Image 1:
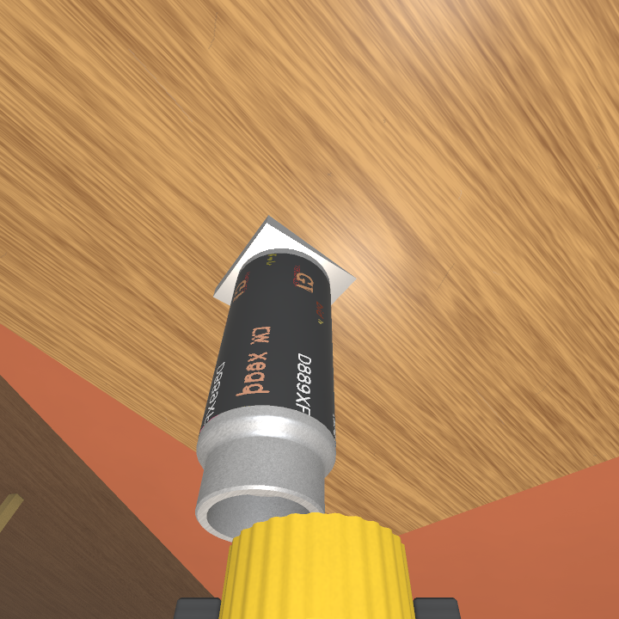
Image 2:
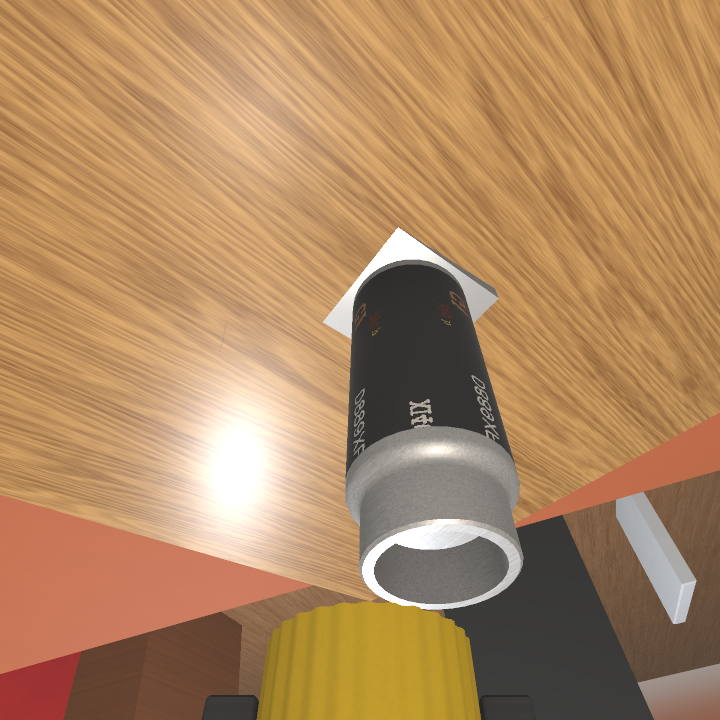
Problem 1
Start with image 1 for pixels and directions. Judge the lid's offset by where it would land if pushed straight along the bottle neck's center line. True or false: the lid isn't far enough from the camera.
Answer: True
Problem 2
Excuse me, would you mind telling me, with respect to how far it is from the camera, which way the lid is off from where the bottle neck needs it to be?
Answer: Too near the camera
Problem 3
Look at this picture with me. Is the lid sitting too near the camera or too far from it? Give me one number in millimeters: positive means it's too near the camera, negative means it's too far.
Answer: +10 mm
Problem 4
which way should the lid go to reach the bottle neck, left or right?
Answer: left
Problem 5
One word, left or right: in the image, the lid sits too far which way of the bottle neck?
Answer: right
